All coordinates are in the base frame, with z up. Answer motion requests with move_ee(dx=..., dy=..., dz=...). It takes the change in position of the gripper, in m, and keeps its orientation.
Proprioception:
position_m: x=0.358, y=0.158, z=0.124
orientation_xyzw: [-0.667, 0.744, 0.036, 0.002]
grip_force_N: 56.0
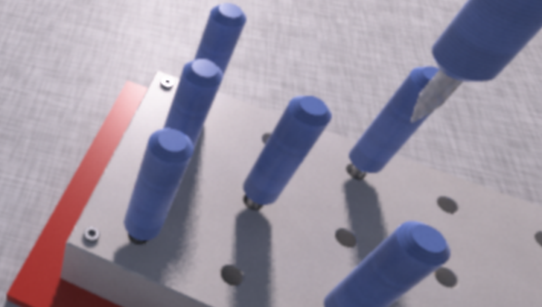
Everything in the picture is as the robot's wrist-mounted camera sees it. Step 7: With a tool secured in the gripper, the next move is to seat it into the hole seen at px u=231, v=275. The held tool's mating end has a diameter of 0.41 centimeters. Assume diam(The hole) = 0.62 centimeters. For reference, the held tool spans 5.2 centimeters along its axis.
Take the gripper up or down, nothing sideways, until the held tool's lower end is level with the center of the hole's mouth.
move_ee(dx=0.000, dy=0.000, dz=-0.063)

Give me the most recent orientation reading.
[-0.667, 0.744, 0.036, 0.002]
